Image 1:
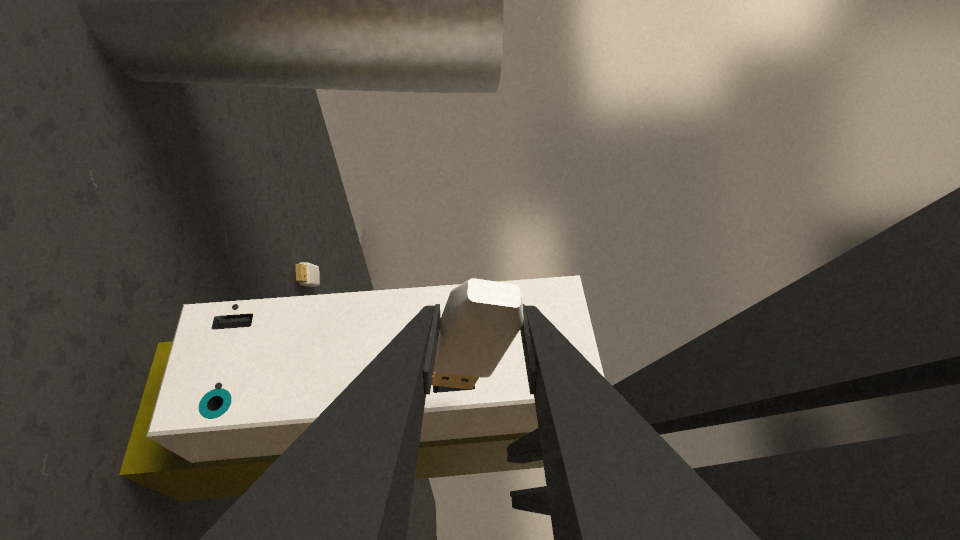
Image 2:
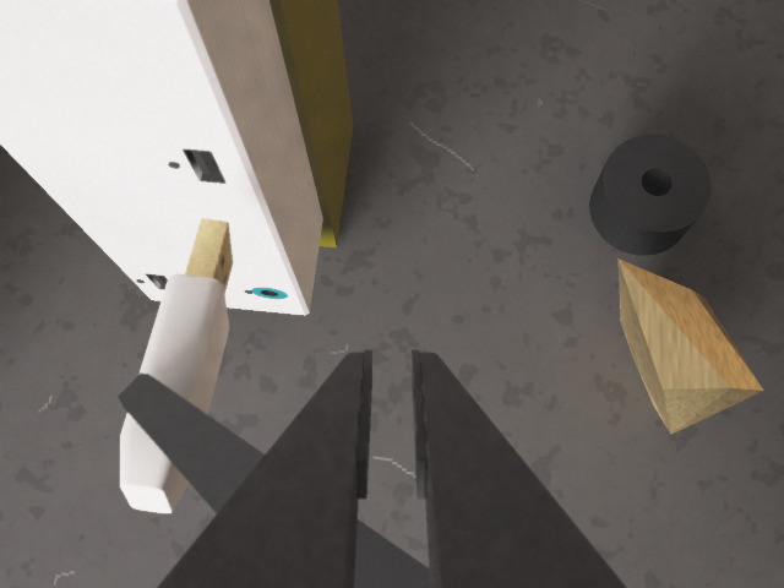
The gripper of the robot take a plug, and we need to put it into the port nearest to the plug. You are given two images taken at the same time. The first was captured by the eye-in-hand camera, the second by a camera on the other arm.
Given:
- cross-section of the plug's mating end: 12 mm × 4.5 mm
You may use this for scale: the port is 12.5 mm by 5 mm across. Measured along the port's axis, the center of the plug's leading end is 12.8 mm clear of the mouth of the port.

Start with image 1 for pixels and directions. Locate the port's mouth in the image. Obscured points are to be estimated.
(453, 383)
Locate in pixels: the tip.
(451, 380)
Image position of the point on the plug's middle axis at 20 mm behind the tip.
(467, 346)
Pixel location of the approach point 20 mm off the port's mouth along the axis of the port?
(450, 354)
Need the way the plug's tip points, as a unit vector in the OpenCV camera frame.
[-0.25, 0.58, 0.78]
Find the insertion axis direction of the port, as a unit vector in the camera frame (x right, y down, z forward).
[0.00, 0.57, 0.82]
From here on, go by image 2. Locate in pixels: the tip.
(218, 240)
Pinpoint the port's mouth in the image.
(205, 166)
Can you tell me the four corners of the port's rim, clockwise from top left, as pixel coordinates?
(181, 148), (211, 150), (227, 184), (199, 181)
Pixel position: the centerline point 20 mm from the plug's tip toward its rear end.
(188, 346)
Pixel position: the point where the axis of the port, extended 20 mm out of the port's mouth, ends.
(183, 278)
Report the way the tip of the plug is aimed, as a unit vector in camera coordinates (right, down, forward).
[0.11, -0.84, 0.53]
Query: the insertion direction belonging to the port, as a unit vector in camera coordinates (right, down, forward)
[0.11, -0.95, 0.30]
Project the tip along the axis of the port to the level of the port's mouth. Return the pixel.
(230, 170)
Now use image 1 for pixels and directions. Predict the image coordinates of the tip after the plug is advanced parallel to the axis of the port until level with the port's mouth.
(453, 397)
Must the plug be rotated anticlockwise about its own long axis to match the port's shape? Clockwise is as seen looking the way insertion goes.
Yes
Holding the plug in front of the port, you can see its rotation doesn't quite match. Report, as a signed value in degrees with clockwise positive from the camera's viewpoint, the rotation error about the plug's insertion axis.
+5.1 degrees
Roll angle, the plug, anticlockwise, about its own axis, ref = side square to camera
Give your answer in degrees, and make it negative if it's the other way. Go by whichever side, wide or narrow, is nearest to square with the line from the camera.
22.7
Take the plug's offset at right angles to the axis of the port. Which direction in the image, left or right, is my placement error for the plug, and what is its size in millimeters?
Left, 0.6 mm
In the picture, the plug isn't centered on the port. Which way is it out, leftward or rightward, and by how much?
Leftward, 0.6 mm
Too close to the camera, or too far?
Too close.
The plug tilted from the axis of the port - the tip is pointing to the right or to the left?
Left
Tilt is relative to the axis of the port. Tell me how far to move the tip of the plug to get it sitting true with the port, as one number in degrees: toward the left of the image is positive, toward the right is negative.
-14.3°
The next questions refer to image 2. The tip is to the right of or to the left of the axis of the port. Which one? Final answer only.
Right
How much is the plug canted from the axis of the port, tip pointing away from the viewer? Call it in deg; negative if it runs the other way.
13.6
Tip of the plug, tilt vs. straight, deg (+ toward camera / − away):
-13.6°
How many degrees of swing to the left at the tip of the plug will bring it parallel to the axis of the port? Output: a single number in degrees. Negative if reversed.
4.4
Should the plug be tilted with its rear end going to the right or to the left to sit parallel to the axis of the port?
Right
